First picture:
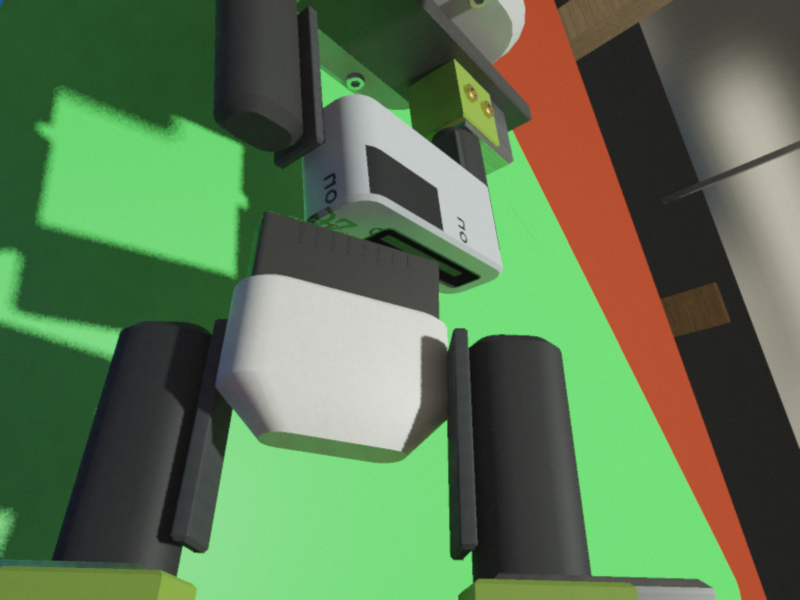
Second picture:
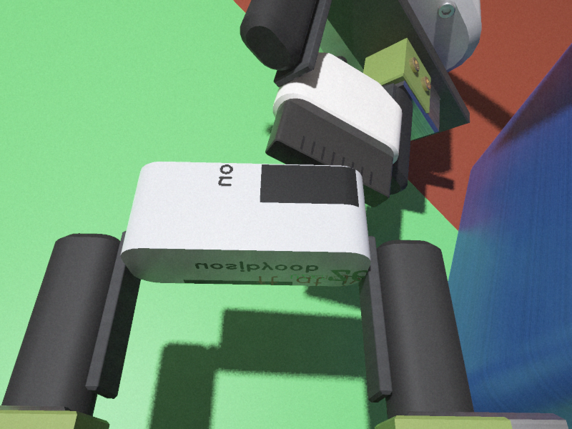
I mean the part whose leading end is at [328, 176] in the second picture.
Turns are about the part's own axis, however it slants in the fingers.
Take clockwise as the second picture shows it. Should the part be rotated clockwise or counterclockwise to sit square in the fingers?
Clockwise
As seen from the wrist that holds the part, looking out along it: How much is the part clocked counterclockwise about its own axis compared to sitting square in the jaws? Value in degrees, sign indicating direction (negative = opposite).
-23
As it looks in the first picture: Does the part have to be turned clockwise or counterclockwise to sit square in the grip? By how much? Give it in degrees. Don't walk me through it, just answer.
23° counterclockwise
